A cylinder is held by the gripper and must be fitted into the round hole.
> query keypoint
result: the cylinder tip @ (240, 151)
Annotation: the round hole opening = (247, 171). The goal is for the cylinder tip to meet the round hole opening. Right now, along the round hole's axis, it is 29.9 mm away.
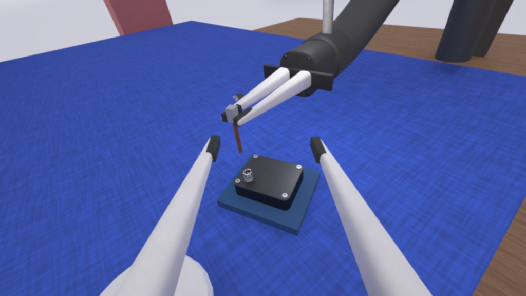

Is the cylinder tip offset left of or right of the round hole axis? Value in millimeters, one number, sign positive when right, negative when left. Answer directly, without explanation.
-2.4
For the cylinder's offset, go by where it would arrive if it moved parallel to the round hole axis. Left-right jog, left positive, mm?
-2.4 mm
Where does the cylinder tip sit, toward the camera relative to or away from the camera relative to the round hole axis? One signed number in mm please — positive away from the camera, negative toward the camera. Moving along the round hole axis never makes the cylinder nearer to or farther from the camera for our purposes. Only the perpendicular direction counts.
+2.3
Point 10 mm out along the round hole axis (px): (246, 165)
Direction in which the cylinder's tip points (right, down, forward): [0.11, 0.77, 0.62]
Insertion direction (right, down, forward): [0.11, 0.77, 0.62]
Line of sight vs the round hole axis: 46°
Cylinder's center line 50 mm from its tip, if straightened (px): (231, 111)
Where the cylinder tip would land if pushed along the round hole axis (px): (245, 170)
